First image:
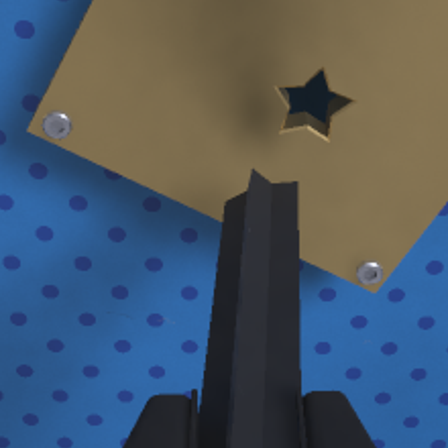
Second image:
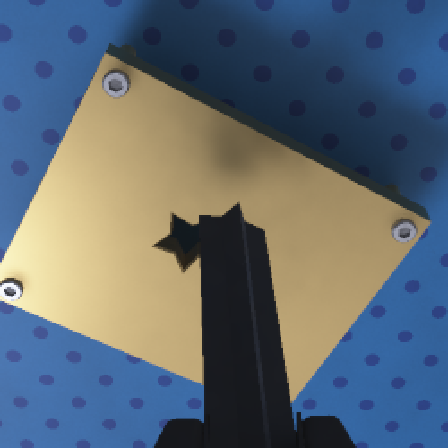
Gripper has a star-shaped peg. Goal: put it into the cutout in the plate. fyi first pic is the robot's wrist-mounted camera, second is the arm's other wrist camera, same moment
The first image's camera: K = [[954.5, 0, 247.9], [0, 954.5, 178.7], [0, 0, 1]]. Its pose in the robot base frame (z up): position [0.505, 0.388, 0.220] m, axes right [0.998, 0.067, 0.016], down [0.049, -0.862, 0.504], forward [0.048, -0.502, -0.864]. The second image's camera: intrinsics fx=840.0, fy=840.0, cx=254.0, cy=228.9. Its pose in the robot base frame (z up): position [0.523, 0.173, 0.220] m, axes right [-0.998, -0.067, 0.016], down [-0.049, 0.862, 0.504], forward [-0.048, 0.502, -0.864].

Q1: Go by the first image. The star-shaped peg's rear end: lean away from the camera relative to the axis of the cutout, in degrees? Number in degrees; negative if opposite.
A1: -3
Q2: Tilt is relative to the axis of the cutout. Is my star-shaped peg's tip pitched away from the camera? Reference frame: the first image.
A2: Yes.
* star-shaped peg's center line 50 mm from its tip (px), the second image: [240, 368]
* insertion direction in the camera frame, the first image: [-0.02, -0.50, 0.86]
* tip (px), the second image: [228, 231]
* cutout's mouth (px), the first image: [312, 106]
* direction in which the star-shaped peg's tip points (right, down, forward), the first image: [0.04, -0.47, 0.88]
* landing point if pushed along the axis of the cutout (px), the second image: [229, 196]
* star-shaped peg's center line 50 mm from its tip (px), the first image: [258, 343]
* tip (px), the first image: [265, 201]
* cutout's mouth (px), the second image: [188, 242]
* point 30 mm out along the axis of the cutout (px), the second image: [182, 306]
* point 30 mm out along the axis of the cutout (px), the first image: [323, 171]
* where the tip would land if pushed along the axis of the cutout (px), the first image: [262, 160]
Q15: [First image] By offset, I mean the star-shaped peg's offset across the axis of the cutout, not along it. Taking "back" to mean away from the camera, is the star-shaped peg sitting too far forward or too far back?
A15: too far back
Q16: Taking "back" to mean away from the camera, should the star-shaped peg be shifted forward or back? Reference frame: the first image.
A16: forward
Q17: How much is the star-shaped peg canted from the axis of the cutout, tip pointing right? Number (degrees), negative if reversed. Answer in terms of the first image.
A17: 3
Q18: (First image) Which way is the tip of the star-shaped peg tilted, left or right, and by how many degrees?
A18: Right, 3 degrees
